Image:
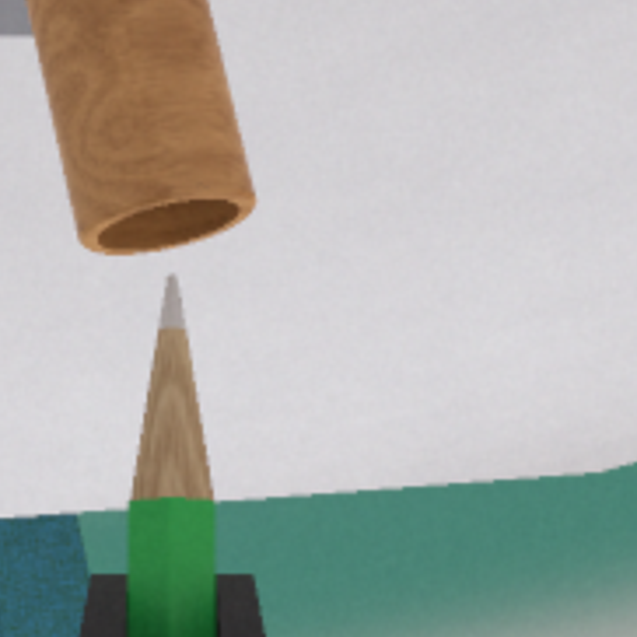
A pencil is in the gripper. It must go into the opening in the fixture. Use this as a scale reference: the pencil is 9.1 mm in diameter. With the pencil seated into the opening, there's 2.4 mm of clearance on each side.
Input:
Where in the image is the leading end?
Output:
(172, 275)
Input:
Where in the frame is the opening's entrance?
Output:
(168, 225)
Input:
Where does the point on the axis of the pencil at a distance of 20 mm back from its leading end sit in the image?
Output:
(172, 487)
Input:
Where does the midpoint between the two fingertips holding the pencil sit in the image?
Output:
(172, 606)
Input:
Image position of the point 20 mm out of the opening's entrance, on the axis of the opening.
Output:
(215, 428)
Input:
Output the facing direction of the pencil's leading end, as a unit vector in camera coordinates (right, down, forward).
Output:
[0.00, -0.98, 0.20]
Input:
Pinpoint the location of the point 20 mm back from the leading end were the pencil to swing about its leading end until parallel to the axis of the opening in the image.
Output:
(219, 482)
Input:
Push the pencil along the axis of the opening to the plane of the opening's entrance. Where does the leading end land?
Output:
(160, 222)
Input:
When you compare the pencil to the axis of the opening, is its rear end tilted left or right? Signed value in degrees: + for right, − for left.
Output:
-12
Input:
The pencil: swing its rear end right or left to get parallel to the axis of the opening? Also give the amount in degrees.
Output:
12 degrees right
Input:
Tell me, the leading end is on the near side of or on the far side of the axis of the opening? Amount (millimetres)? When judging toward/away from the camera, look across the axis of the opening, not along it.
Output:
1.6 mm to the near side
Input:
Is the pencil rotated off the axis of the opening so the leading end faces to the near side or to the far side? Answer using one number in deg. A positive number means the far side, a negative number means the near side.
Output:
2
